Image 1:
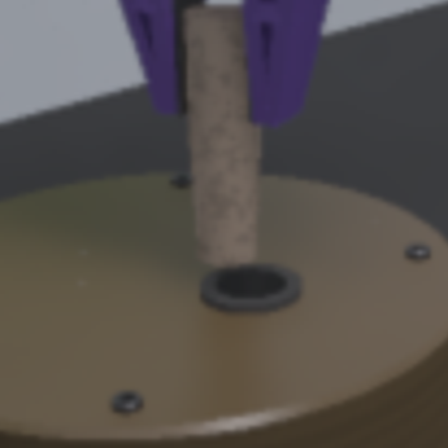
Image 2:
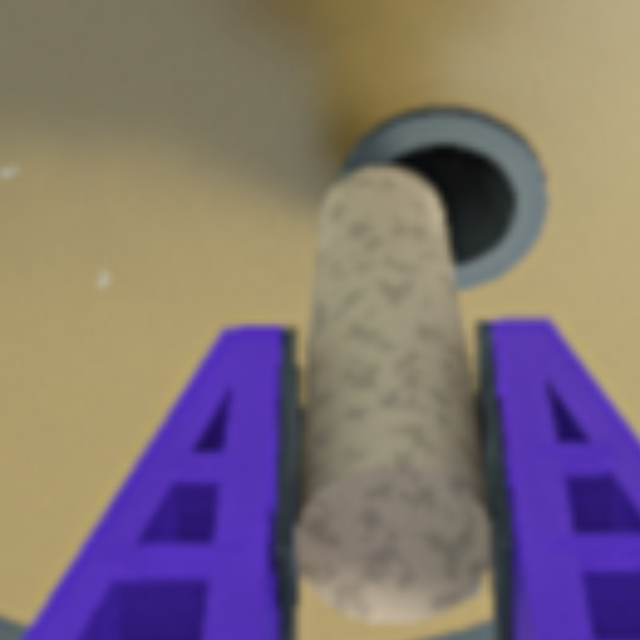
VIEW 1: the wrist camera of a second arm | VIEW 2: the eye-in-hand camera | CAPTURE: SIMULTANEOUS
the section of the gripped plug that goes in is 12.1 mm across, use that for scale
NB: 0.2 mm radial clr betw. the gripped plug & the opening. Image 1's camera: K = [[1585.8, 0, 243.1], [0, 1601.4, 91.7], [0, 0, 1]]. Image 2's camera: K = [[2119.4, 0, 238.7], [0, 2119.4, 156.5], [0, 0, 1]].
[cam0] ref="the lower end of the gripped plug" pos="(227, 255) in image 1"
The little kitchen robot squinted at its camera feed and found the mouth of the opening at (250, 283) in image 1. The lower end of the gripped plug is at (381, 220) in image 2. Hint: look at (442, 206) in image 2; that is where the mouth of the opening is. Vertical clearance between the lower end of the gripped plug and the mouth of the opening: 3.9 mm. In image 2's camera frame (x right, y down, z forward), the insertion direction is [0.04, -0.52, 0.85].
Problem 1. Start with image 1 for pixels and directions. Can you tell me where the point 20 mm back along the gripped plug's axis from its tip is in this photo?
(225, 143)
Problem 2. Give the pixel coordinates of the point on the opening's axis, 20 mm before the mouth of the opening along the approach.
(245, 173)
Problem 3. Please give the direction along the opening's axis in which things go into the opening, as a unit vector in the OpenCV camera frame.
[0.04, 0.95, 0.30]
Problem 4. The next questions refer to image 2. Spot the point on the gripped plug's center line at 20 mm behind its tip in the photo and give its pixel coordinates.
(386, 354)
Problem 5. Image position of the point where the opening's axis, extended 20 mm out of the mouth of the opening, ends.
(453, 349)
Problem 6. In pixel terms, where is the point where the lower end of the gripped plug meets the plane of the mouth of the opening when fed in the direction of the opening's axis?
(380, 195)
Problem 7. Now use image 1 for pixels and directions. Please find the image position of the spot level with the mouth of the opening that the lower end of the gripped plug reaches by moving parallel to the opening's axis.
(228, 276)
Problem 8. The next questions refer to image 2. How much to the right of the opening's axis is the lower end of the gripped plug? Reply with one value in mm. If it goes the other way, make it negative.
-5.1
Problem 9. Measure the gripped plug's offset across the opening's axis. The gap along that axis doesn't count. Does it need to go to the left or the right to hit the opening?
right
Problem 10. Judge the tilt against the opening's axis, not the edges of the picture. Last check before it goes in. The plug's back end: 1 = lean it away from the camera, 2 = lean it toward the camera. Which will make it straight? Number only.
1
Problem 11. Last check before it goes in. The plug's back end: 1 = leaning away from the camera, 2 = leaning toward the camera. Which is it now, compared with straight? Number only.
2
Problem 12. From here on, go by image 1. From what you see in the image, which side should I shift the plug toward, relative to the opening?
The right
